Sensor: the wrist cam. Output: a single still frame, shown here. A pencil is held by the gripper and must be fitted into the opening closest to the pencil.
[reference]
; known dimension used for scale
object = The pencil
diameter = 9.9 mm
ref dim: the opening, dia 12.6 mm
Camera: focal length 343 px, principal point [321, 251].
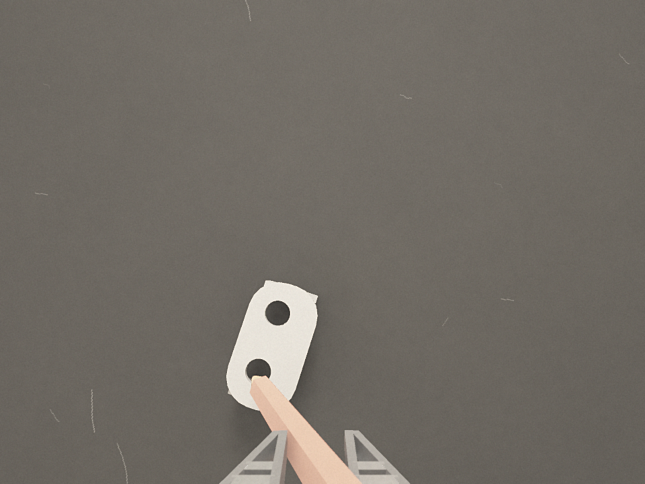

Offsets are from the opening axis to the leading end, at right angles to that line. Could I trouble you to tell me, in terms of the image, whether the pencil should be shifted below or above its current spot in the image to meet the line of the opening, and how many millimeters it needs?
Below, 1 mm
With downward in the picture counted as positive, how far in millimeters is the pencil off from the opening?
-1 mm
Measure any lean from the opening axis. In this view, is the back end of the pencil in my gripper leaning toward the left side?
No
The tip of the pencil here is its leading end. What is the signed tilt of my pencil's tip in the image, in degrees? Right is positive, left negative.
-21.0°
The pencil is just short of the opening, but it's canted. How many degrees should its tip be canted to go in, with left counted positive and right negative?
-21.0°
